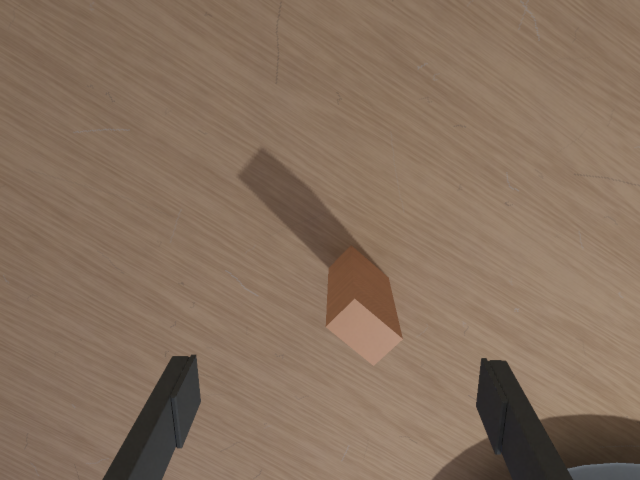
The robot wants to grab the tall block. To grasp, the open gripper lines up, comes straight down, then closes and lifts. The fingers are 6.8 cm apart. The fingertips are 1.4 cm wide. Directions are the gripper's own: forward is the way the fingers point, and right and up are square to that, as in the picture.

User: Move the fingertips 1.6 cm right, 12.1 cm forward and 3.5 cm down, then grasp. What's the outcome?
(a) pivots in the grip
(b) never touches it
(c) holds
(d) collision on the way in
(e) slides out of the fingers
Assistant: c

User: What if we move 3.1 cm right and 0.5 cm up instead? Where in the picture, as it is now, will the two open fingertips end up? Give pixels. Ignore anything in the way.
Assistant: (326, 361) and (613, 365)

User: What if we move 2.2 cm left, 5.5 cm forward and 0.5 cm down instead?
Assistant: (179, 297) and (372, 299)

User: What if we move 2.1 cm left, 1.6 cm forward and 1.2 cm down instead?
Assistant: (142, 379) and (382, 382)

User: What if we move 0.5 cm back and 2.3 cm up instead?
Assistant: (184, 305) and (494, 308)

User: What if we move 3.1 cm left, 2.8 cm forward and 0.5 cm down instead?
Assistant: (123, 336) and (348, 339)

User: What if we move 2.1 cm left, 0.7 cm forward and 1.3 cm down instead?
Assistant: (131, 400) and (384, 404)

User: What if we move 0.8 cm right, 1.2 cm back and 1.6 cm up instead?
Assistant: (215, 345) and (537, 349)
